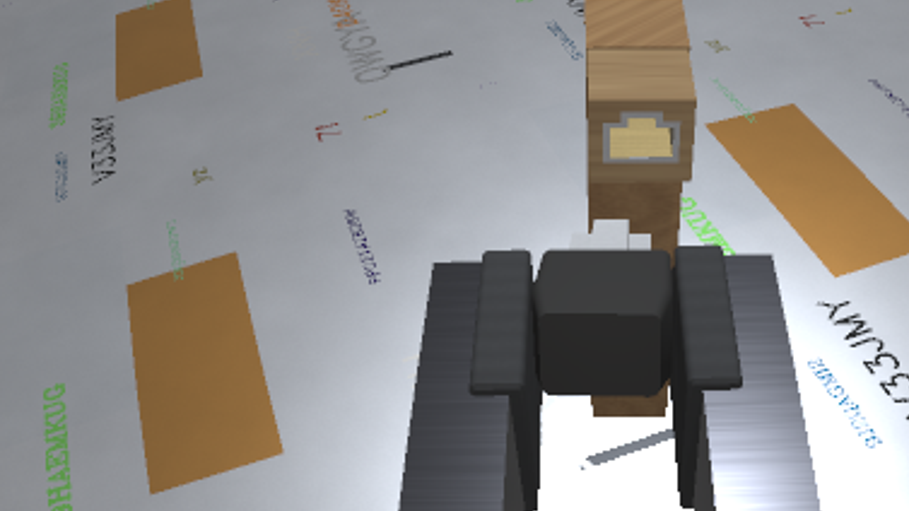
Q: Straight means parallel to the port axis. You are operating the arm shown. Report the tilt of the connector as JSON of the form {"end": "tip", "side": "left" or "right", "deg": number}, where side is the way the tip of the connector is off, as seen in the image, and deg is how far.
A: {"end": "tip", "side": "right", "deg": 2.5}
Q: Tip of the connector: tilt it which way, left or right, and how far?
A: 2.5° to the left
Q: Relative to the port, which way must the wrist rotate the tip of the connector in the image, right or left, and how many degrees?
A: Left, 2.5 degrees
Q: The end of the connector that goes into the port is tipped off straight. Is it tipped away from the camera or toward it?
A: away
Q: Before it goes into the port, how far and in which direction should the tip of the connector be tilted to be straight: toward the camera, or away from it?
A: 21.5° toward the camera
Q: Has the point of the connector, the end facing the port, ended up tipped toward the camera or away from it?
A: Away from it
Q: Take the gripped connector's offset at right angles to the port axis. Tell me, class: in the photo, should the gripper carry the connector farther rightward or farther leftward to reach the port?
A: It should carry it farther rightward.
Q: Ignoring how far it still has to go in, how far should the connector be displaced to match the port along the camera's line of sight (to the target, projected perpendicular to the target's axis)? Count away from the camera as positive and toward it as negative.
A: +10.3 mm
